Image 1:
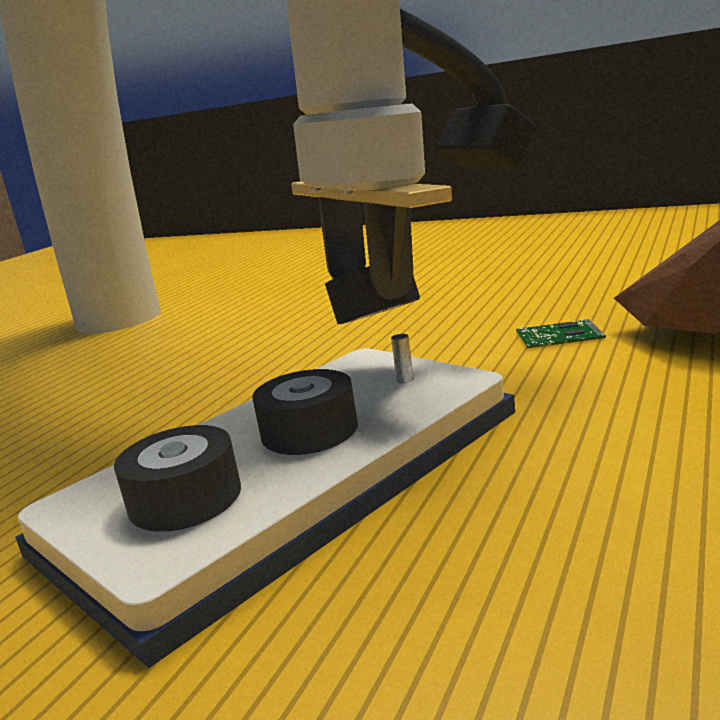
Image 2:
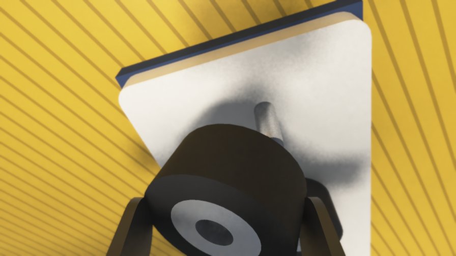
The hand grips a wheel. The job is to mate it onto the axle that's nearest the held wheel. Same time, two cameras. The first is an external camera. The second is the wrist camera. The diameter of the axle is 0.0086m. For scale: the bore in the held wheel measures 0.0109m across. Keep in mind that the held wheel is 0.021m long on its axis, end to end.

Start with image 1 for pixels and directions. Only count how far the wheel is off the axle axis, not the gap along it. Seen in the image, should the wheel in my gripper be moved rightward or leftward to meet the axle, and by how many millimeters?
Rightward, 8.3 mm
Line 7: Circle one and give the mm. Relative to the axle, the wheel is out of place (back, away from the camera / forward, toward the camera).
Back, away from the camera, 9.0 mm
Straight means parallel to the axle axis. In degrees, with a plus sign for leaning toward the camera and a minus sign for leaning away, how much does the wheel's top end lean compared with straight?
-18°
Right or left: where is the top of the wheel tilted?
left
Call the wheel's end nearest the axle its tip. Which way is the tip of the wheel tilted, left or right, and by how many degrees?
Right, 10 degrees
